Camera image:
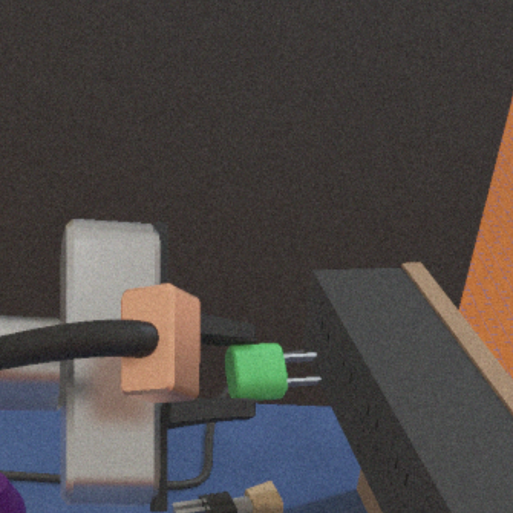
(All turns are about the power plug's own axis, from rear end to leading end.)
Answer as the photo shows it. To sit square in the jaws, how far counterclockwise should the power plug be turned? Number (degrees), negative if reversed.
-14

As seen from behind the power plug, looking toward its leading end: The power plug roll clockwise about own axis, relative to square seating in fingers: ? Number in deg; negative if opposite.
-14

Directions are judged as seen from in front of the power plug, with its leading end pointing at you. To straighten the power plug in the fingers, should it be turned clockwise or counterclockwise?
counterclockwise
